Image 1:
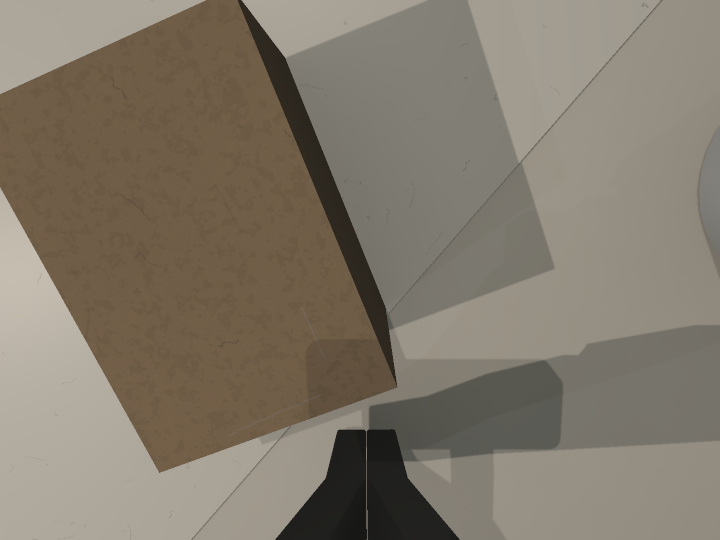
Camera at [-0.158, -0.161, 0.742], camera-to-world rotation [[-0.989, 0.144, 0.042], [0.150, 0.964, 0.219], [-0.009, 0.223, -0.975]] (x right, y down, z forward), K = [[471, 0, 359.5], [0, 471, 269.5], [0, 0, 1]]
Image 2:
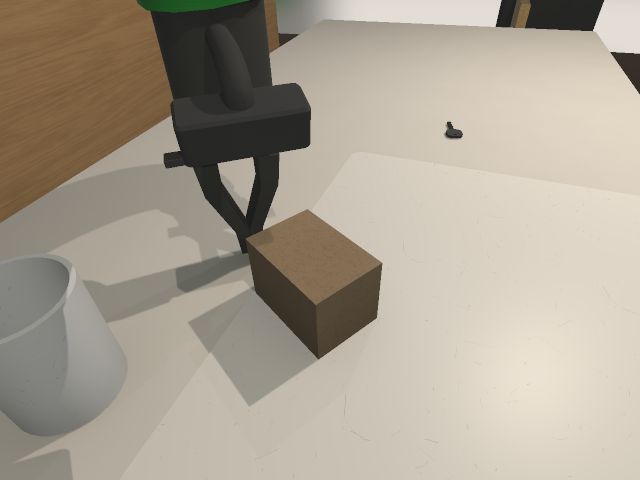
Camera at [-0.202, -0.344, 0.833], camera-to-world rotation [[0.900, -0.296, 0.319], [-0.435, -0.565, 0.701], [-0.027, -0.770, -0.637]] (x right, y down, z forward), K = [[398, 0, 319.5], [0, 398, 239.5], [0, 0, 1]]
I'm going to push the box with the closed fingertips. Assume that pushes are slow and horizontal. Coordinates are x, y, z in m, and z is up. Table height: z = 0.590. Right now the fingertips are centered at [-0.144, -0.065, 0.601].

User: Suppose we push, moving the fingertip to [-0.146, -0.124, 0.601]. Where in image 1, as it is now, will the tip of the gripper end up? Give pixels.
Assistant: [343, 291]

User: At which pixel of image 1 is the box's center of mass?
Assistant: [230, 236]

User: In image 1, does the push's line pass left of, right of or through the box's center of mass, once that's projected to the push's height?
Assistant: Right of it

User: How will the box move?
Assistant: It slides, and turns counterclockwise by about 10° (seen from above).
